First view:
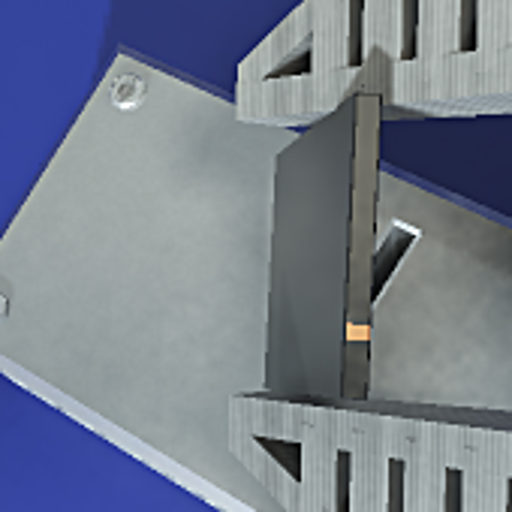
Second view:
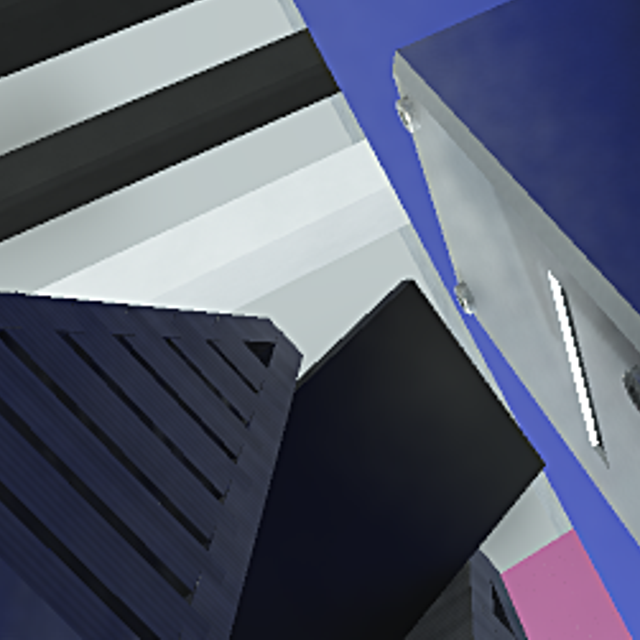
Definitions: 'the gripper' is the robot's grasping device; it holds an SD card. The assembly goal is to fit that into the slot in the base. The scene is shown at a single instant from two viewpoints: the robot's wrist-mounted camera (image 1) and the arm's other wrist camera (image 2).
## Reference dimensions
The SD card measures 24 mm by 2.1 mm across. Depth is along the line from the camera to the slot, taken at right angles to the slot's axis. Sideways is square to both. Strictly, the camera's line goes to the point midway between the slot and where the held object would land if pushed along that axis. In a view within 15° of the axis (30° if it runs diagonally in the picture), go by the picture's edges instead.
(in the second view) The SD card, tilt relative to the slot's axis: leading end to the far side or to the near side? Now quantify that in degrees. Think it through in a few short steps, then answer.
If it were straight, the SD card would be seen about 82° from end-on
It's seen about 69° from end-on
Its tail end leans 82 - 69 = 13° to the near side, so its leading end points to the far side
So: 13° to the far side
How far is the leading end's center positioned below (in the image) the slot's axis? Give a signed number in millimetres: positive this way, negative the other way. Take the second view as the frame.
-5.1
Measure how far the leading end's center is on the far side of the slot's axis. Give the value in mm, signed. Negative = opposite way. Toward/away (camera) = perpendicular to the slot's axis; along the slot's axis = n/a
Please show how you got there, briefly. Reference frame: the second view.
The second view: leading end at (476, 372), slot at (580, 374)
The first view: leading end at (279, 273), slot at (343, 325)
Let g be the gap along the axis, d the offset away from the second view's camera, and s the offset downward in the second view
s ≈ -5.1 mm
In the second view it looks 9.0 mm out along the axis: 0.98 g + 0.22 d + 0.01 s = 9.0
In the first view it looks -4.3 mm across the axis (right is positive): -1.0 d + 0.03 s = -4.3
Solving: g = 8.3 mm, d = 4.1 mm
So: +4.1
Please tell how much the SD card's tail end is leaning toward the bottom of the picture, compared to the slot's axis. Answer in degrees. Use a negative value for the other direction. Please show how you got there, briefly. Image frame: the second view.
Leading end at (476, 372)
30 mm back along its center line: (243, 624)
If it were straight, that would be at (187, 533)
The difference has a component of 106.2 px toward the bottom of the picture
At about 11.94 px/mm, that's 106.2 / 11.94 = 8.9 mm
Its tail end leans asin(8.9 / 30) = 17° that way, so its leading end points toward the top of the picture
So: +17
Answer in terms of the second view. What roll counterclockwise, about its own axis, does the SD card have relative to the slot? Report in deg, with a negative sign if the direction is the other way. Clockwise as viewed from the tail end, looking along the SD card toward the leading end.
+28
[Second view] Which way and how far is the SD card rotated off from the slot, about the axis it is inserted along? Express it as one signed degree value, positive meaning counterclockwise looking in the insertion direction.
+28°
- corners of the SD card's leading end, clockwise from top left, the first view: (275, 156), (296, 157), (284, 390), (263, 389)
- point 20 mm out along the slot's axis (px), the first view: (326, 272)
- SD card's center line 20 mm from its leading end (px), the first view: (325, 257)
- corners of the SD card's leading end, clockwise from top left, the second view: (404, 278), (413, 278), (547, 464), (535, 462)
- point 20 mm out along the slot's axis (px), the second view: (395, 481)
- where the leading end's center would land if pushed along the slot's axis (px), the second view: (547, 332)
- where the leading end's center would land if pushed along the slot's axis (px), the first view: (289, 294)
